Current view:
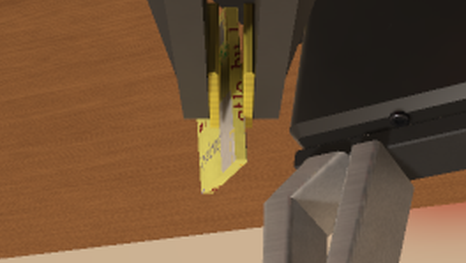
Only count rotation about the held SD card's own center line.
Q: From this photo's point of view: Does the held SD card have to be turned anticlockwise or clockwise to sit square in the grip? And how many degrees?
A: 4° clockwise
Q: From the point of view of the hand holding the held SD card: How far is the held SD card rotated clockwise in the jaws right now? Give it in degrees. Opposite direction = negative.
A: -4
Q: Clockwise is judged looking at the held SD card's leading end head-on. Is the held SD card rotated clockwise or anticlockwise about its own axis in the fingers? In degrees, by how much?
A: 4° clockwise
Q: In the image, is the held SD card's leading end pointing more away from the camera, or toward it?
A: away
